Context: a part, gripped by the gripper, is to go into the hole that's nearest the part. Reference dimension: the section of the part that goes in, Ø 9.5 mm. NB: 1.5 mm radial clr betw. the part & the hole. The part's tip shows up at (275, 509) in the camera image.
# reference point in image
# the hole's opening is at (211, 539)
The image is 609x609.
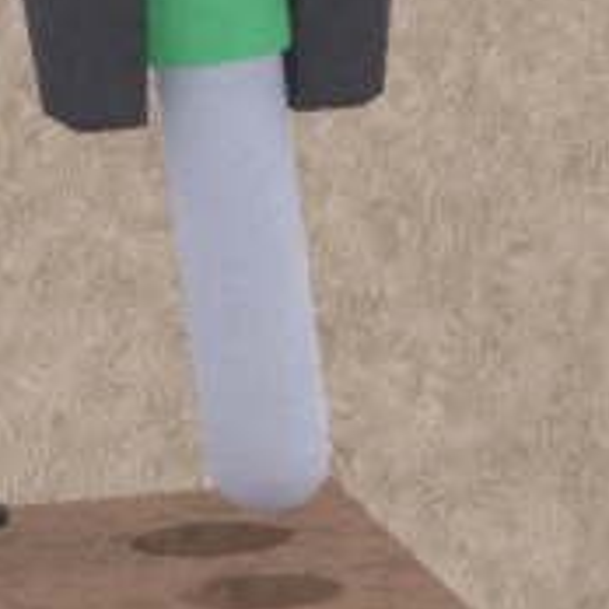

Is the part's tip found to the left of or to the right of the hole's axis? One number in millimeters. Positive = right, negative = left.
+5
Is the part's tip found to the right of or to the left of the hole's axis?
right
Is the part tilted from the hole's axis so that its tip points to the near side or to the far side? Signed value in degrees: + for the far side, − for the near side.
+2.3
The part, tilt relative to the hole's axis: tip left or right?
right
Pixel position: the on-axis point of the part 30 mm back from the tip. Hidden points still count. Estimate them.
(225, 124)
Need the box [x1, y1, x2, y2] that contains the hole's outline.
[130, 521, 292, 557]
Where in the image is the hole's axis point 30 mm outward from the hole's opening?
(189, 148)
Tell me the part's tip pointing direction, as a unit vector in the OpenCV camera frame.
[0.13, 0.95, 0.28]
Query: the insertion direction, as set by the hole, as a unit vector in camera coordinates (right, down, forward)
[0.06, 0.97, 0.24]
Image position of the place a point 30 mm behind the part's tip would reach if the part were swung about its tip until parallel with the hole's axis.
(254, 118)
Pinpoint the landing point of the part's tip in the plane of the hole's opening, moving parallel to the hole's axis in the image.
(276, 533)
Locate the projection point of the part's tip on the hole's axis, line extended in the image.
(210, 515)
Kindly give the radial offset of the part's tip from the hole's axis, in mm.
5 mm
